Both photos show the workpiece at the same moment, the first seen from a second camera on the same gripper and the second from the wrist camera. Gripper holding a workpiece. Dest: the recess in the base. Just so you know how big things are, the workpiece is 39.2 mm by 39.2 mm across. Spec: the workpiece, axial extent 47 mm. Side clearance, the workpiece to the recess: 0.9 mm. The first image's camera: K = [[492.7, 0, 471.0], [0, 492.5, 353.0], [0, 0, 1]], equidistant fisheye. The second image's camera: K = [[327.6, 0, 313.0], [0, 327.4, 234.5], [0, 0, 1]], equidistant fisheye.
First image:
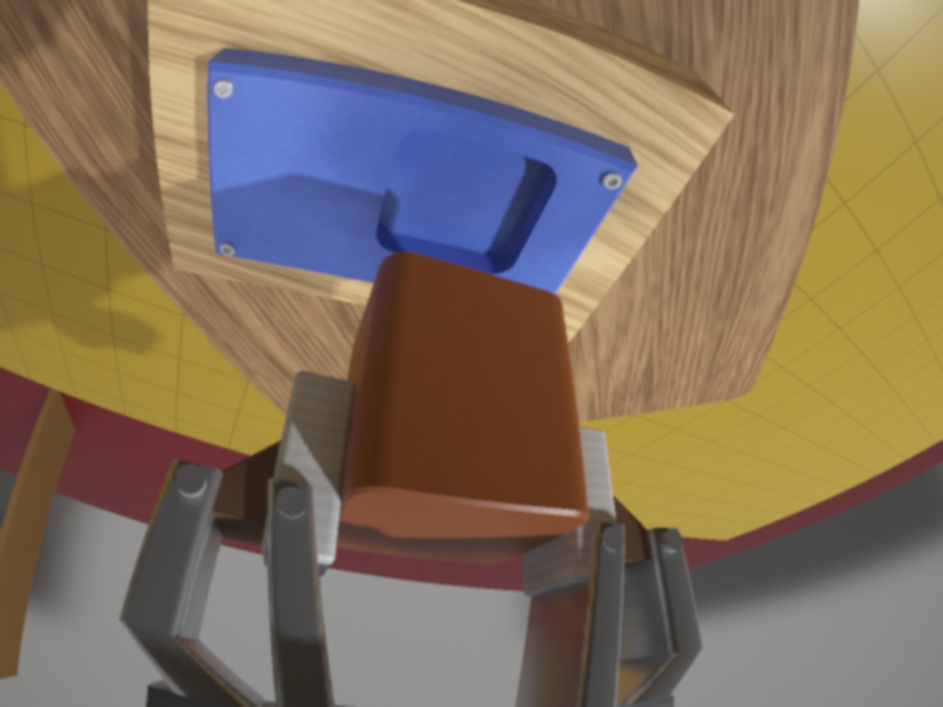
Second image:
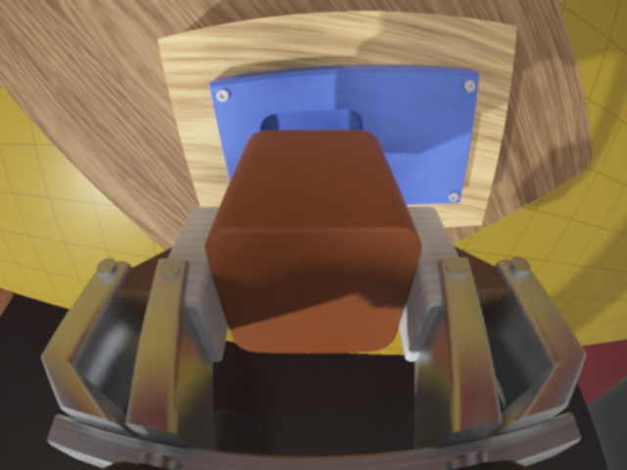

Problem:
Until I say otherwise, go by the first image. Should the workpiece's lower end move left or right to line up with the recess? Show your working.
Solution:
Leading end at [450, 328], recess at [462, 209]
Gap along the axis ≈ 35.4 mm
Pushed straight in, it lands at [454, 227]
Its miss has a component of 6.7 px left
Scale that way ≈ 3.76 px/mm
Offset = 6.7 / 3.76 = 1.8 mm
So: right

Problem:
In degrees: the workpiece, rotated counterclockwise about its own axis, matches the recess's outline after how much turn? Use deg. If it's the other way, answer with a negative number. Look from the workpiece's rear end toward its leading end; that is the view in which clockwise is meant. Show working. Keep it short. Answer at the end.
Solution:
Across its leading end, its midline runs from [367, 308] to [527, 347]
Matched to the recess, that would run from [366, 312] to [529, 344]
So it's rolled about 4° clockwise
So: 4

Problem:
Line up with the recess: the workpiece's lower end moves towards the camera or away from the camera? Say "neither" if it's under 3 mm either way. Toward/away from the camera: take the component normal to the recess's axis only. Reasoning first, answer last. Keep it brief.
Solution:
The first image: leading end at [450, 328], recess at [462, 209]
The second image: leading end at [313, 187], recess at [313, 157]
Let g be the gap along the axis, d the offset away from the first image's camera, and s the offset to the right in the first image
s ≈ -1.8 mm
In the first image it looks 26.3 mm out along the axis: 0.6 g + 0.8 d + 0.01 s = 26.3
In the second image it looks 9.3 mm out along the axis: 0.43 g - 0.86 d + 0.29 s = 9.3
Solving: g = 35.5 mm, d = 6.3 mm
So: towards

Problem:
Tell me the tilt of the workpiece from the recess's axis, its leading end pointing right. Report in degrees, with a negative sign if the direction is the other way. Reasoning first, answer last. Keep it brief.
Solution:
Leading end at [450, 328]
30 mm back along its center line: [446, 452]
If it were straight, that would be at [446, 452]
The difference has a component of 0.0 px left
At about 5.3 px/mm, that's 0.0 / 5.3 = 0.0 mm
Its rear end leans asin(0.0 / 30) = 0° that way
So: 0
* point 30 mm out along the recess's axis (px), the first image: [459, 292]
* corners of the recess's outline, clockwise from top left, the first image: [402, 124], [565, 169], [507, 277], [372, 248]
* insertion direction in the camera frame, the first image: [0.00, -0.81, 0.59]
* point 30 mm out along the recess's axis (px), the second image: [314, 195]
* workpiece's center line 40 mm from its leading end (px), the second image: [313, 282]
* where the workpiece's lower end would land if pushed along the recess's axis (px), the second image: [312, 143]
